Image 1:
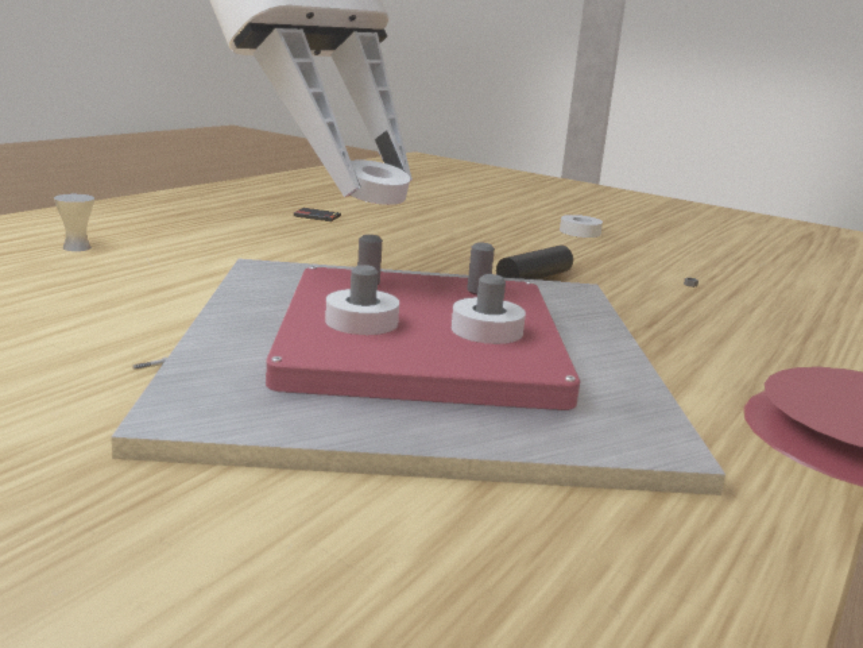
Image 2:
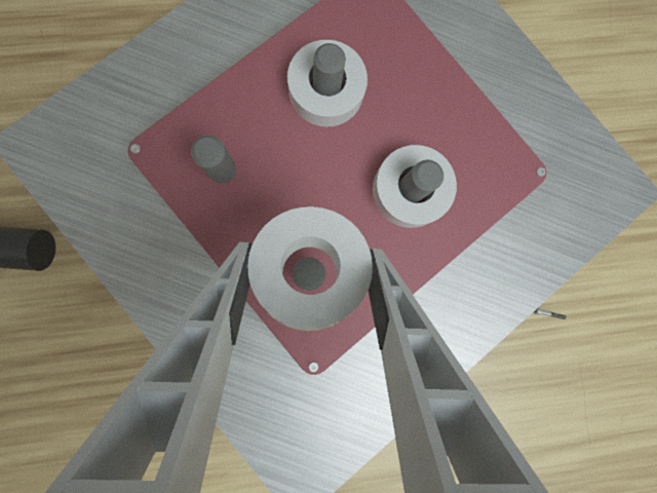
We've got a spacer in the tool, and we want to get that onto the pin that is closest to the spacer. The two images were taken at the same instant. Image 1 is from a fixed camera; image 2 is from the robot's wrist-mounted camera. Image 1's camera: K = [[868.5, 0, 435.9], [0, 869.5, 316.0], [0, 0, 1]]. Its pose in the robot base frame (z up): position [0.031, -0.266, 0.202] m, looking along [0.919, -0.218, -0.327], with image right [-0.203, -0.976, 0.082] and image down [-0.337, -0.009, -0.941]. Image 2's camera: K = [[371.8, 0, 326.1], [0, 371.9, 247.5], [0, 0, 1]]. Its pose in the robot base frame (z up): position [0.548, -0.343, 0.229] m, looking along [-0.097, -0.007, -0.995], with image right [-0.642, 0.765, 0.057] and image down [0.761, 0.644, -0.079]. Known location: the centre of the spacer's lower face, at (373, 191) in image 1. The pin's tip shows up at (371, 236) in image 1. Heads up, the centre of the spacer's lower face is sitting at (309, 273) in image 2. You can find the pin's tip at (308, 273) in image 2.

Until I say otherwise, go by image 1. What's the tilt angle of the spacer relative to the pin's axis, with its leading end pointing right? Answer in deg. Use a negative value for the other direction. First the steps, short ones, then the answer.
Leading end at (373, 191)
10 mm back along its center line: (376, 176)
If it were straight, that would be at (374, 175)
The difference has a component of 2.2 px right
At about 1.67 px/mm, that's 2.2 / 1.67 = 1.3 mm
Its back end leans asin(1.3 / 10) = 7° that way, so its leading end points left
=> -7
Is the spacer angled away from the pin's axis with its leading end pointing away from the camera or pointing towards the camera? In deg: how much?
Away, 8°
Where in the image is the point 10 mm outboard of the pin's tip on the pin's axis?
(371, 220)
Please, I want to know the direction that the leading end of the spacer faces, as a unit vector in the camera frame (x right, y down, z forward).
[-0.22, 0.87, 0.44]
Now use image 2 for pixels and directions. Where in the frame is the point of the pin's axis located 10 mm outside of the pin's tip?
(309, 273)
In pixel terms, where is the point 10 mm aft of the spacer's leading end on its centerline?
(310, 266)
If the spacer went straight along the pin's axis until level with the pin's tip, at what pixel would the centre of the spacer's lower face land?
(308, 273)
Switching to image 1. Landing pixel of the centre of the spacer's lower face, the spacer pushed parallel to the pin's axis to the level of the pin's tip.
(370, 236)
